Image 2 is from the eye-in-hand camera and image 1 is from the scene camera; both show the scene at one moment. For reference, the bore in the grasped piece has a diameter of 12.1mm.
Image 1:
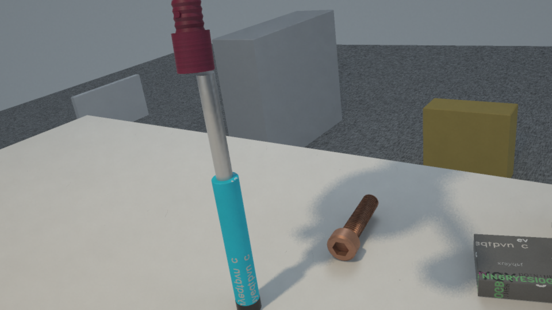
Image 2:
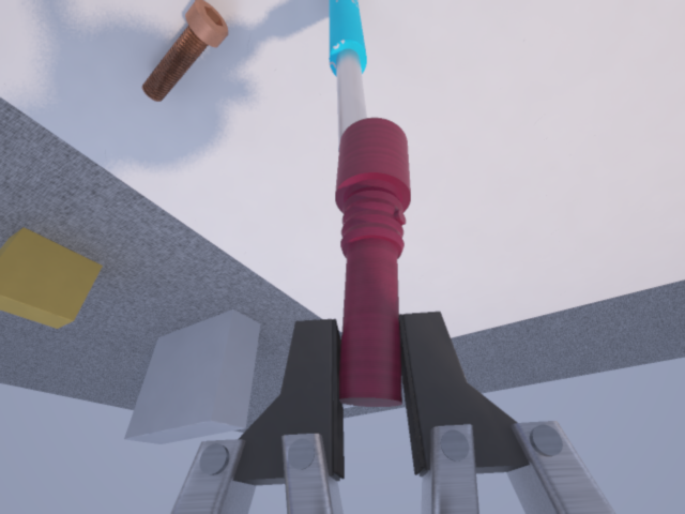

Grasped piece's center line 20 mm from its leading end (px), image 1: (191, 36)
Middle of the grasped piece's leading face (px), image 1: (196, 71)
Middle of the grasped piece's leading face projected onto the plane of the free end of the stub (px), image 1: (197, 76)
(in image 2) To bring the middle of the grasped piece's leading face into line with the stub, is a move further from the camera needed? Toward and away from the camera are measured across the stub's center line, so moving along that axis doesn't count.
Yes
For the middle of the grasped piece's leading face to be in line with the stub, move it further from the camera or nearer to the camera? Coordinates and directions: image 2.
Further
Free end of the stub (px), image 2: (354, 150)
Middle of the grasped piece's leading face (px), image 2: (373, 146)
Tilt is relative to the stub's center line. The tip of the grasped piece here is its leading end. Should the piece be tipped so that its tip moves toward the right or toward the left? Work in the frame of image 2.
Its tip should move toward the left.
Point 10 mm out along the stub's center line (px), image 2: (356, 168)
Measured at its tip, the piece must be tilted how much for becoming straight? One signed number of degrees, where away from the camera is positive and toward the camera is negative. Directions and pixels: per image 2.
+6°
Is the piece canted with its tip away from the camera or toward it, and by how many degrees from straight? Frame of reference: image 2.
Tip toward the camera, 6°
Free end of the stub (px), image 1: (205, 73)
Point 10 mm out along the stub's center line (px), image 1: (202, 56)
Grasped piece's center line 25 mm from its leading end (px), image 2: (372, 206)
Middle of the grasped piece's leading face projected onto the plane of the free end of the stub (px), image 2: (372, 141)
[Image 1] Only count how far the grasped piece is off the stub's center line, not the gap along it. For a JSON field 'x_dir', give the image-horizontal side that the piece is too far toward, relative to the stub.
left
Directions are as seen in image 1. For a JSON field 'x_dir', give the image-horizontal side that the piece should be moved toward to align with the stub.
right
